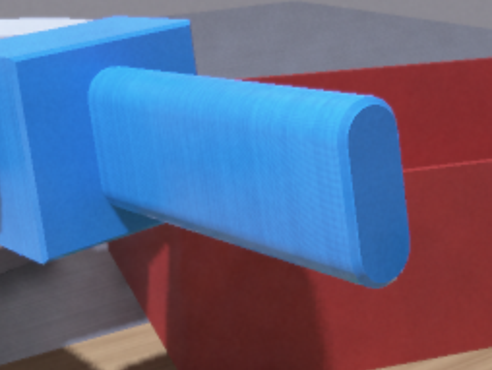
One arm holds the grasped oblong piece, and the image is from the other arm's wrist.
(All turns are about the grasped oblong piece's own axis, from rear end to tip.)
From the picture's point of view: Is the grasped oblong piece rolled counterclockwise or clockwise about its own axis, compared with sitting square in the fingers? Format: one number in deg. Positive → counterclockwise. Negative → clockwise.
8.7
